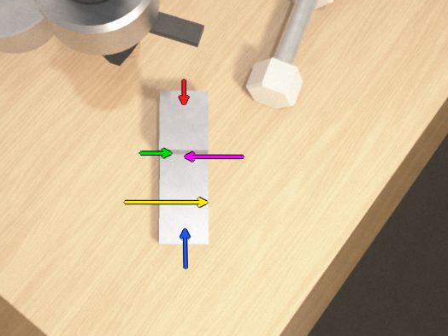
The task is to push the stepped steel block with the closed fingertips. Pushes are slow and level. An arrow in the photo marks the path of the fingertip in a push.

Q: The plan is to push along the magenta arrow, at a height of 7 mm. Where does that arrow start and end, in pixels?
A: From (242, 156) to (186, 156)

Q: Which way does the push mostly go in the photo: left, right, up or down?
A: left

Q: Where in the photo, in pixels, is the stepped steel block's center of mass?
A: (183, 155)

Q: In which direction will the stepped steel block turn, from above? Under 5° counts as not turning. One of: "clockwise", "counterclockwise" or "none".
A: none
